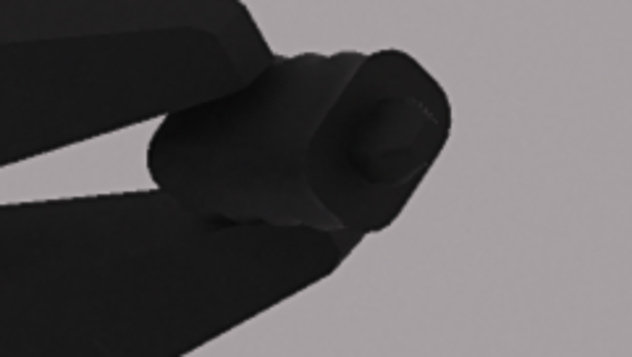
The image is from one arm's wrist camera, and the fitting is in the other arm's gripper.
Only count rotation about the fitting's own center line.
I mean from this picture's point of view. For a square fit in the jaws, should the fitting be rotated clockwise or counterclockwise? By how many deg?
clockwise, 17°
